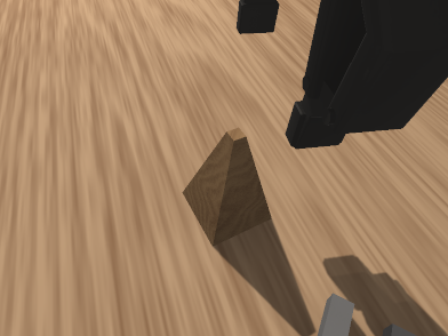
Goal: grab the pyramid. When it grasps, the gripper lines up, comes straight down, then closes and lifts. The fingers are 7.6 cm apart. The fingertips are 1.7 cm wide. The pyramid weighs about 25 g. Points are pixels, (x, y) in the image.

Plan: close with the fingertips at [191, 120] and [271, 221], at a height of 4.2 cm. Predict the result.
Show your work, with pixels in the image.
Way in: clear.
The fingers overlap it by 2.0 cm from their tips.
Width at the pads: 1.7 cm
Once gripped, the pads press on it about 15° from head-on.
Weight: about 25 g
Center of mass: [228, 187], 0.3 cm horizontally from the middle of where it's gripped
The pads can hold that.
Answer: It's held firmly, and lifts cleanly.
